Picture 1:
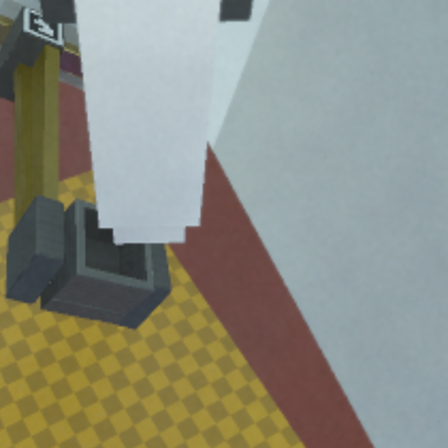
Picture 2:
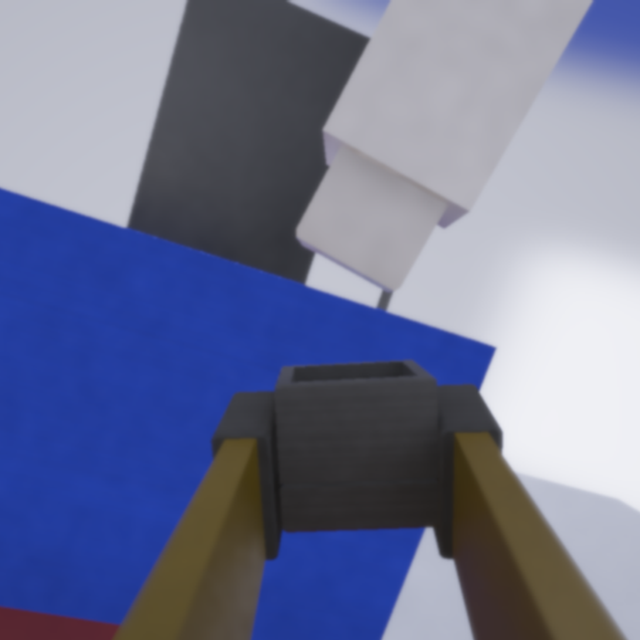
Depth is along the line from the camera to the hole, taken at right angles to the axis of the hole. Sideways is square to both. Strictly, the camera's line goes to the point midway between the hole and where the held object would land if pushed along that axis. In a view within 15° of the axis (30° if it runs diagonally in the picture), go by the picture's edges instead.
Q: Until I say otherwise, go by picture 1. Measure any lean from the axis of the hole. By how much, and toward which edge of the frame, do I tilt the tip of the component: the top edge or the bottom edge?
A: 23° toward the top edge
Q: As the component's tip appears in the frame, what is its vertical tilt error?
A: Tip tilted down
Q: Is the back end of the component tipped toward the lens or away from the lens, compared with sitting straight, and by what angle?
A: Toward the lens, 22°
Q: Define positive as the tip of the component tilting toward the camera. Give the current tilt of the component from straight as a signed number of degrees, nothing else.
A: -22
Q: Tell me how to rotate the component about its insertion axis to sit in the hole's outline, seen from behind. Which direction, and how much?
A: Counterclockwise, 3 degrees
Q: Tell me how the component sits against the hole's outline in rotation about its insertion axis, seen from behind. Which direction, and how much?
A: Clockwise, 3 degrees
